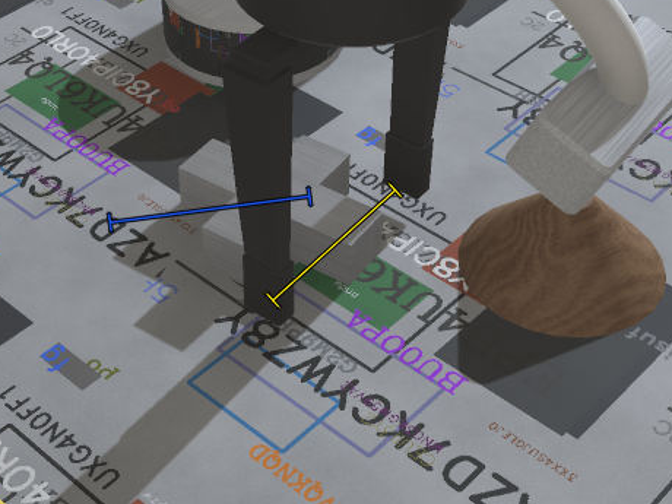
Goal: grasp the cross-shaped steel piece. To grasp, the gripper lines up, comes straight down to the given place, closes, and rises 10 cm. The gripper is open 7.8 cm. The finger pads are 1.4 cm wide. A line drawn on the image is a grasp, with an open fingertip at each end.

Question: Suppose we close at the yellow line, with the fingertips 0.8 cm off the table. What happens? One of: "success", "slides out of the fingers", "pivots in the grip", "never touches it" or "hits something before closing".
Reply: success
